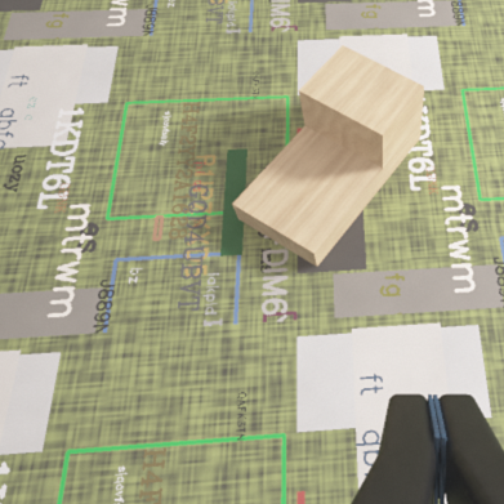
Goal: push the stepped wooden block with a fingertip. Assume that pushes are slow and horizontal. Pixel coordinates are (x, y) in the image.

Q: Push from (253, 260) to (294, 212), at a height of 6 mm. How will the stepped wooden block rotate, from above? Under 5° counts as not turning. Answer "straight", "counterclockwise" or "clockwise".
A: straight
